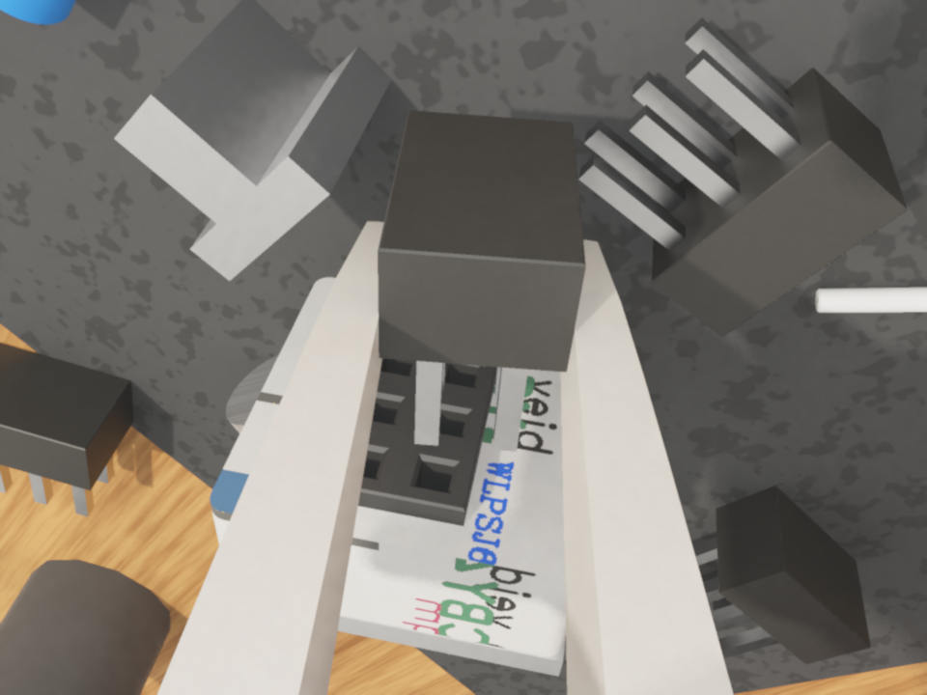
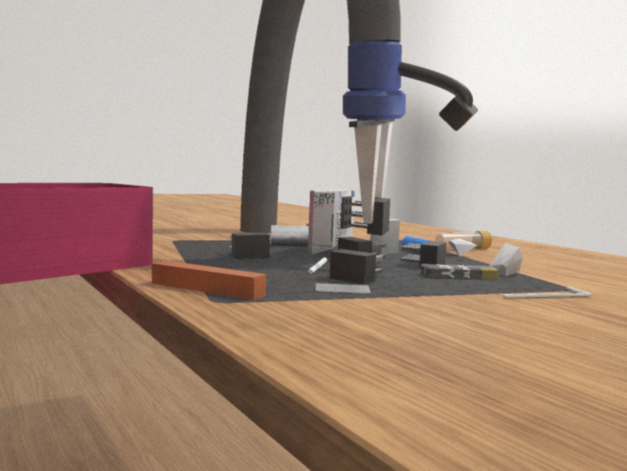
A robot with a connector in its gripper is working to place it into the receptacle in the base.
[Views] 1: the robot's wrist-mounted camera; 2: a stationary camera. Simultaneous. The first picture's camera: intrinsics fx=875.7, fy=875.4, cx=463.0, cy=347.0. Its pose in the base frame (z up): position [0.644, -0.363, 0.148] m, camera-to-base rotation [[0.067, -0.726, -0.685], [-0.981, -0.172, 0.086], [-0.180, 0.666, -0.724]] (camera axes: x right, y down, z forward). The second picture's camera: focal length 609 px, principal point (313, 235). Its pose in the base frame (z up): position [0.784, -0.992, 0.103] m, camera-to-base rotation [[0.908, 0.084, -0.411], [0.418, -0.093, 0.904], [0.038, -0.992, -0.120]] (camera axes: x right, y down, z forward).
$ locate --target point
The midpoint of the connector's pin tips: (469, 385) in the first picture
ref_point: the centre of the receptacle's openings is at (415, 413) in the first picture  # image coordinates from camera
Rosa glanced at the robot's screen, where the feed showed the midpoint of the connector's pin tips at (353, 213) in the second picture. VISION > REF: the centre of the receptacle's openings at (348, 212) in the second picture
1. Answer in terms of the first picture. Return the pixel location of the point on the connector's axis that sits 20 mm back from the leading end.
(477, 288)
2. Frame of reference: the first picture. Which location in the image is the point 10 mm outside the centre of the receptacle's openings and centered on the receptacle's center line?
(417, 372)
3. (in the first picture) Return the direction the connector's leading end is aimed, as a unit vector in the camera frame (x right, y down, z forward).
[-0.05, 0.75, 0.66]
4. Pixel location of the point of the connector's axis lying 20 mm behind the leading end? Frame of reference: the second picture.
(370, 215)
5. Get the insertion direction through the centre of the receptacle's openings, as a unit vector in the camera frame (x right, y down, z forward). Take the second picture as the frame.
[-0.91, -0.08, 0.41]
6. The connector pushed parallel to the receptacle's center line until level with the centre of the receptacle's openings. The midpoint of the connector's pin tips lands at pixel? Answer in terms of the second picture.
(345, 212)
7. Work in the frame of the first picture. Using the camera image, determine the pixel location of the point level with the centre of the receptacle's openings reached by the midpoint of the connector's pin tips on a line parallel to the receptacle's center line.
(465, 423)
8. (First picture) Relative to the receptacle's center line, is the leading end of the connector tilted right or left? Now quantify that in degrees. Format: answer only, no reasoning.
1 degree right
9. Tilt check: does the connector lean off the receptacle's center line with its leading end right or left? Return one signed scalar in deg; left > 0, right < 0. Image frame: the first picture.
-1
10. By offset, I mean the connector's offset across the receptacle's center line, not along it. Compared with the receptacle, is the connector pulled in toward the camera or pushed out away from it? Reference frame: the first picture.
Pulled in
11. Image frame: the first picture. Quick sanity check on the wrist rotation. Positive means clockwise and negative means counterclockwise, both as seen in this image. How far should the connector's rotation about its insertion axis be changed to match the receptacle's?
7°
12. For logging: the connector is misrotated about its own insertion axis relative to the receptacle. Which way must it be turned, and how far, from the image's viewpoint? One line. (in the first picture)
clockwise 7 degrees
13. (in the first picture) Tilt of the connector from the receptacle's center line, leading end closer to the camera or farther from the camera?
Closer
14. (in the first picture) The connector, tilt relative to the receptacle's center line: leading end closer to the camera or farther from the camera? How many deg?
2 degrees closer
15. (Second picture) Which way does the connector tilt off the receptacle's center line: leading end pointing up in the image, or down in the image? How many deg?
2 degrees up
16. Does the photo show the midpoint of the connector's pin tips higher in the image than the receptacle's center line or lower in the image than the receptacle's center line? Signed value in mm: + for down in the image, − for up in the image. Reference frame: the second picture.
1
